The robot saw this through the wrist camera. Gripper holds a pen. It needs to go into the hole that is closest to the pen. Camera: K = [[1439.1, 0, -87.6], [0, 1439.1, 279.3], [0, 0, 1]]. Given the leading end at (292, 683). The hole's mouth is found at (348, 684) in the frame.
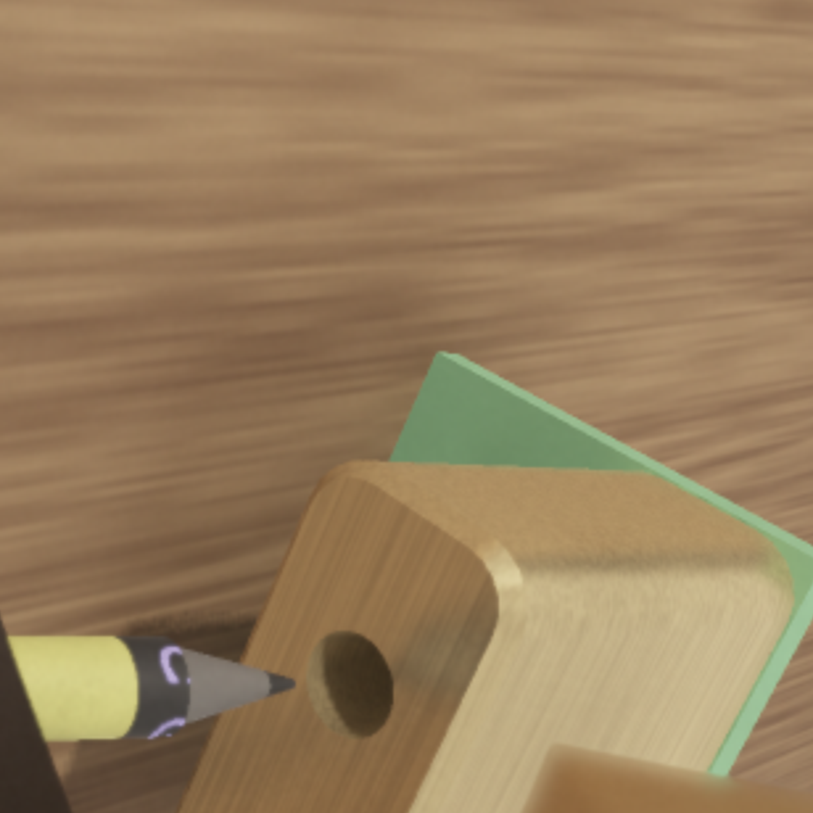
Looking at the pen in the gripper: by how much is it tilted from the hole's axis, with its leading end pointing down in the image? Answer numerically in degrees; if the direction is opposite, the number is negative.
4

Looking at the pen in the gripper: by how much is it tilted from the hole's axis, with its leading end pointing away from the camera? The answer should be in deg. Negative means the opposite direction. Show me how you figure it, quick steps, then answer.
If it were straight, the pen would be seen about 40° from end-on
It's seen about 52° from end-on
Its tail end leans 52 - 40 = 12° away from the camera, so its leading end points toward the camera
=> -12

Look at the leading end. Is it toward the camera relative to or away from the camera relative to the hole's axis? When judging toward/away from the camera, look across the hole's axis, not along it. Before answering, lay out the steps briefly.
Leading end at (292, 683), hole at (348, 684)
Gap along the axis ≈ 6.9 mm
Pushed straight in, it lands at (341, 678)
Its miss has a component of 5.9 px away from the camera
Scale that way ≈ 8.81 px/mm
Offset = 5.9 / 8.81 = 0.7 mm
=> away

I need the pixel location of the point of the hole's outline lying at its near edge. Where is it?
(392, 680)

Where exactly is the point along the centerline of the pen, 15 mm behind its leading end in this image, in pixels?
(149, 686)

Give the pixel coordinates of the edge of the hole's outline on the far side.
(307, 688)

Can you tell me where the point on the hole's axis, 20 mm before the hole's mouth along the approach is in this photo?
(197, 700)

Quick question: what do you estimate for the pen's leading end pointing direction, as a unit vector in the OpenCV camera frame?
[0.92, 0.09, 0.38]
